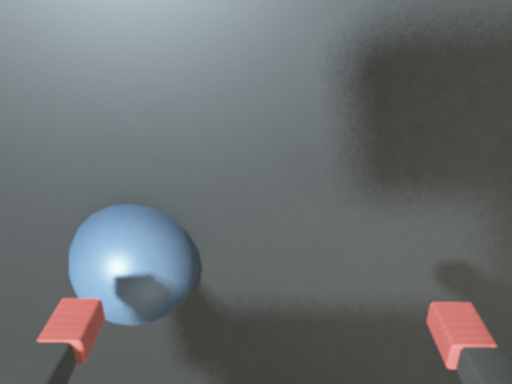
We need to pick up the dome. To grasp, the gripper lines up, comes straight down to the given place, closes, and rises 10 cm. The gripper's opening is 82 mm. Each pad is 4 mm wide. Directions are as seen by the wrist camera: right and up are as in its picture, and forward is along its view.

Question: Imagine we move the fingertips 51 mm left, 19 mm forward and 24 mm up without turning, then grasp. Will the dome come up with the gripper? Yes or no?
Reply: No
